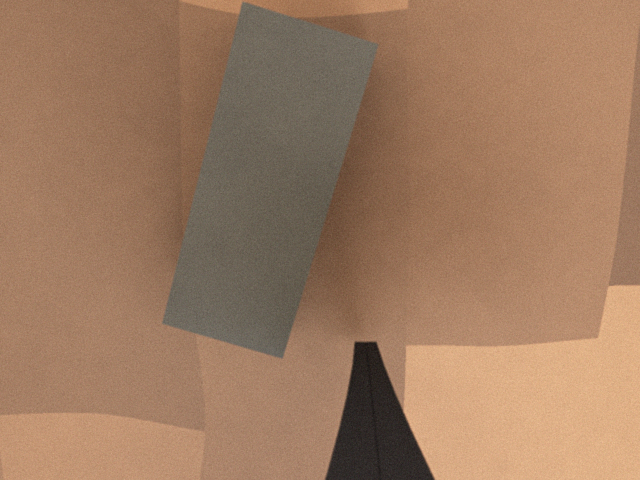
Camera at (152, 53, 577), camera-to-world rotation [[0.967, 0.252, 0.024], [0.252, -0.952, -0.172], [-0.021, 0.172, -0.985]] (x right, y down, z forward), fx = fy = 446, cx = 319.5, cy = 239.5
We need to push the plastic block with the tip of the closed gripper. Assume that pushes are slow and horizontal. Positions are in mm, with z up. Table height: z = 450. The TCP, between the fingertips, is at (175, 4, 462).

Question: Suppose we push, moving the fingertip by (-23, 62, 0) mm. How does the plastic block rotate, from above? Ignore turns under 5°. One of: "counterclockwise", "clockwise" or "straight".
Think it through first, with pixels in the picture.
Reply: The push goes from (363, 359) to (342, 112).
In the picture, it goes mostly up.
The center of mass is at (269, 189).
The push's line passes right of the center of mass.
Pushing up, right of the center of mass, turns it counterclockwise.
Answer: counterclockwise
